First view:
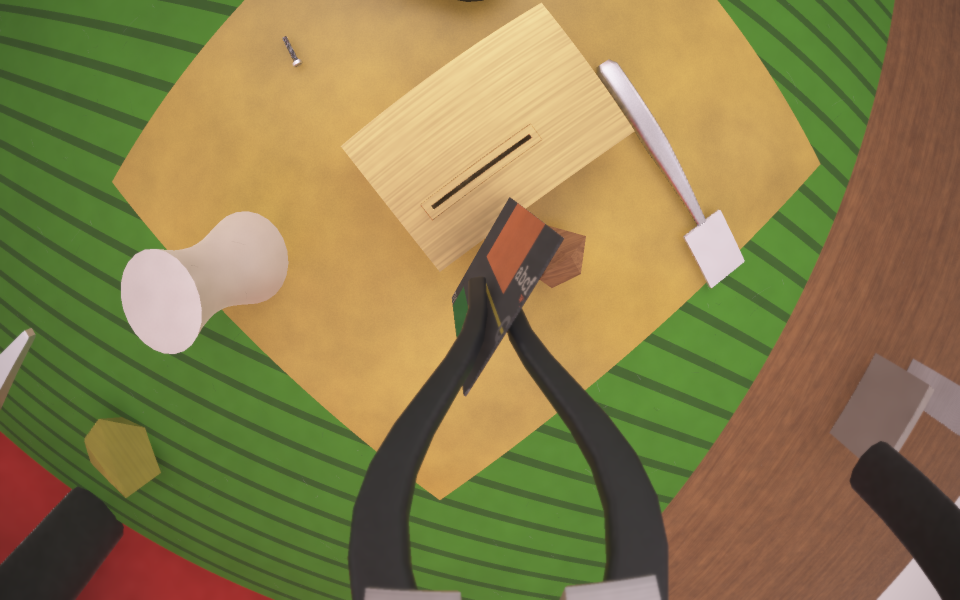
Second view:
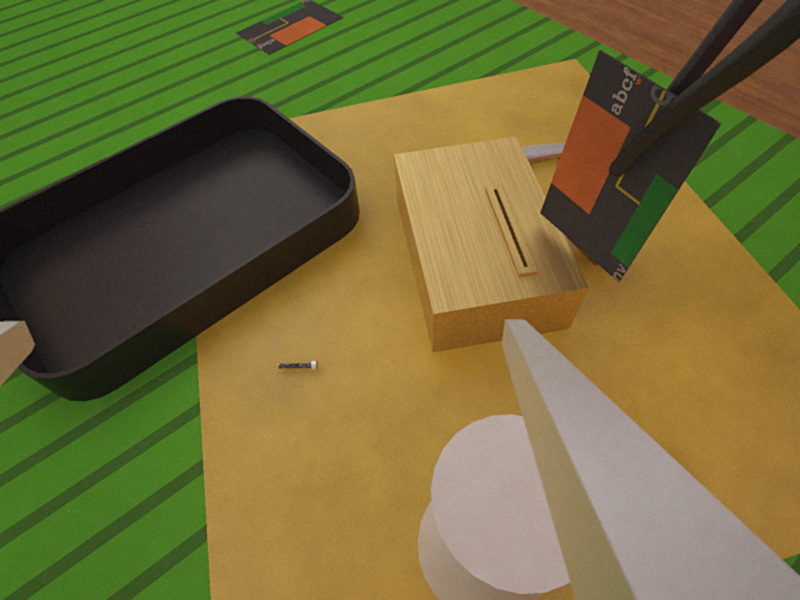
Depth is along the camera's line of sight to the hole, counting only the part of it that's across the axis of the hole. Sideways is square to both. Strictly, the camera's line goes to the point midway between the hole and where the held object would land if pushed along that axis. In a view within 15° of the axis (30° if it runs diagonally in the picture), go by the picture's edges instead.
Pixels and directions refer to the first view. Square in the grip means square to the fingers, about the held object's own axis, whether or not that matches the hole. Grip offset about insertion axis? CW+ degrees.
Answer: +31°
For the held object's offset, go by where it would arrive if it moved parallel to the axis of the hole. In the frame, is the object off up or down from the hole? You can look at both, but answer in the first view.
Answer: down
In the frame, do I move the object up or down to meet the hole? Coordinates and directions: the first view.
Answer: up
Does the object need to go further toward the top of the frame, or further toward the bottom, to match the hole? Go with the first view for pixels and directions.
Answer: Further toward the top
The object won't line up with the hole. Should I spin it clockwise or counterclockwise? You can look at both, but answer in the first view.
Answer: Spin it 24° clockwise.
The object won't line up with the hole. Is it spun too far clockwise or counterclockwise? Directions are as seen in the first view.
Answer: It's spun 24° too far counterclockwise.
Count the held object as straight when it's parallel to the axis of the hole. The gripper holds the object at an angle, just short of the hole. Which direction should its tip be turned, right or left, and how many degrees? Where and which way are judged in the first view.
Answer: Right, 3 degrees
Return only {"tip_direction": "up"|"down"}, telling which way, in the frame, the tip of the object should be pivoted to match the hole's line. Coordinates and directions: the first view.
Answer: {"tip_direction": "down"}
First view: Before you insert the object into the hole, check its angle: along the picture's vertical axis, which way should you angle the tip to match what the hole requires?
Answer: Down
